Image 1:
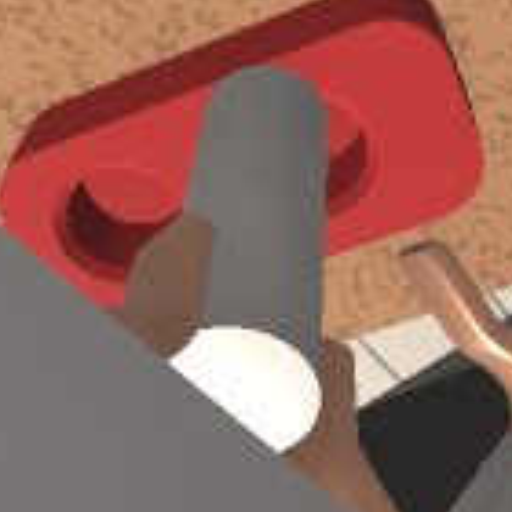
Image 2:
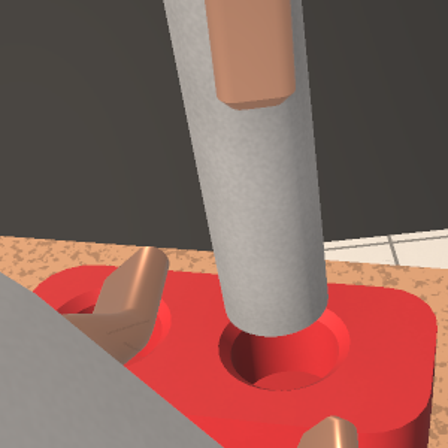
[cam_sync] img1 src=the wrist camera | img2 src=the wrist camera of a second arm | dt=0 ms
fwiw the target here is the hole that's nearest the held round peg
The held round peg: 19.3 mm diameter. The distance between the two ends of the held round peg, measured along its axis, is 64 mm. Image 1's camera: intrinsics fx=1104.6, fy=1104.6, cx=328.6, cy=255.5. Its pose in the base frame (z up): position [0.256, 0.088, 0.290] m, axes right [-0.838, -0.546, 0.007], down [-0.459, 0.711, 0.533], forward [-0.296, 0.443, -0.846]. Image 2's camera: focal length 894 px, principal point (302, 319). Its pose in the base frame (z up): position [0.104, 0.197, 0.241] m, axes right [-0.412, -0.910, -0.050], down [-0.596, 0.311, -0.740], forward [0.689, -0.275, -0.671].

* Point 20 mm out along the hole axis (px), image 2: (276, 254)
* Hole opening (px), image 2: (284, 342)
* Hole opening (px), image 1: (307, 157)
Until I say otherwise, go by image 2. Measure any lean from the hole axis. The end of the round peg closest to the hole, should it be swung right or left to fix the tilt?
It should be swung left.
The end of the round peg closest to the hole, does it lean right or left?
It leans right.
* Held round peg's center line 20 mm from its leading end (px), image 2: (264, 213)
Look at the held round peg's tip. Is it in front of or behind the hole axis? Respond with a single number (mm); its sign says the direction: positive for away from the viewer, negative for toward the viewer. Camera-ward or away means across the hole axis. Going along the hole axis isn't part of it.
9.6
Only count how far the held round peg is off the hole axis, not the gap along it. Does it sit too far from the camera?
Yes.
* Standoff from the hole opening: 1.9 mm
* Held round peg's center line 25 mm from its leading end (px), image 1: (255, 206)
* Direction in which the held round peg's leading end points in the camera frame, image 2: [0.09, 0.72, 0.69]
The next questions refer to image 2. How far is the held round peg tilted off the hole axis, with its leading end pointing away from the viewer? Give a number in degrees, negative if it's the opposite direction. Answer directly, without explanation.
1
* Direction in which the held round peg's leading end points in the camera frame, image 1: [0.01, -0.57, 0.82]
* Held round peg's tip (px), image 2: (276, 300)
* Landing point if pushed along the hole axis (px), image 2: (277, 307)
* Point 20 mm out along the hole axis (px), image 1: (305, 219)
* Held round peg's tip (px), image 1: (266, 121)
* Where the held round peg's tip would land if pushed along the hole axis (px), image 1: (266, 116)
